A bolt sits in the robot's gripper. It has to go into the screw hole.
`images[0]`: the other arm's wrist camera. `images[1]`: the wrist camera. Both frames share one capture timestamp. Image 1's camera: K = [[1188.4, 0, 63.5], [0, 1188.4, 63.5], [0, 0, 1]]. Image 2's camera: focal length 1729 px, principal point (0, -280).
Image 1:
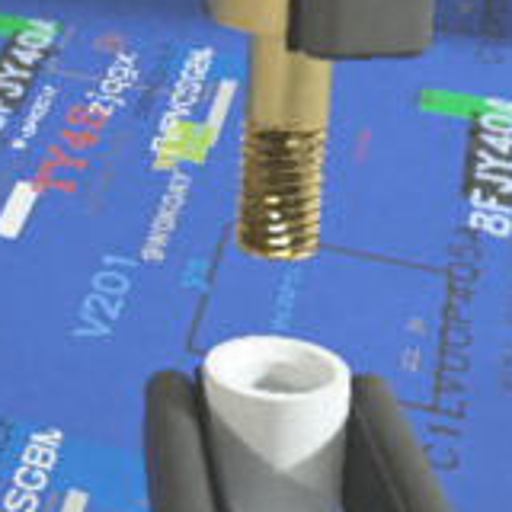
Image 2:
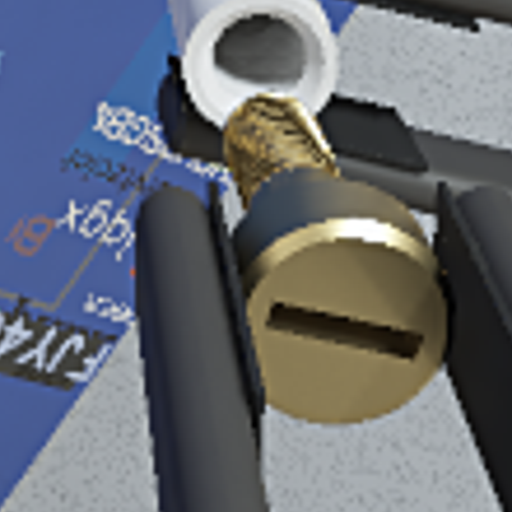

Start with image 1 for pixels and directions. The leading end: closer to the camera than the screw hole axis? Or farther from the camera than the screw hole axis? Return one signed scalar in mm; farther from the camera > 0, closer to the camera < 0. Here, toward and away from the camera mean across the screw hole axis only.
1
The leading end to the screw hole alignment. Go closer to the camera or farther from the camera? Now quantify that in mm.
closer, 1 mm
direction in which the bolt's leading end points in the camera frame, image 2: [-0.02, -0.23, 0.97]
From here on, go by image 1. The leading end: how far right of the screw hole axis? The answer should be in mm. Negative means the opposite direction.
-1
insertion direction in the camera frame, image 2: [0.01, -0.24, 0.97]
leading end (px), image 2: (269, 134)
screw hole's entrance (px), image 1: (277, 367)
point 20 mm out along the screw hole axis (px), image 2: (283, 136)
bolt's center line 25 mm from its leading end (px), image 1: (288, 76)
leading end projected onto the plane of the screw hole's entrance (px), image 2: (249, 70)
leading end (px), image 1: (274, 246)
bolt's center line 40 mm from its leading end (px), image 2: (340, 319)
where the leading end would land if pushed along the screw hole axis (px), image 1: (267, 363)
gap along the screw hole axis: 18 mm
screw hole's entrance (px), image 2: (261, 65)
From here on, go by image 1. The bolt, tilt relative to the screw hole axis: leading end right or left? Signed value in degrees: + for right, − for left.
-1
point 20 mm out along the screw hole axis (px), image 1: (284, 235)
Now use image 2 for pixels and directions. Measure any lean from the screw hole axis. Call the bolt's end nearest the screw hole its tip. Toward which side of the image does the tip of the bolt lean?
Left
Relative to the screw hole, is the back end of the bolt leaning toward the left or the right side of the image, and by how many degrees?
Toward the right side, 2 degrees
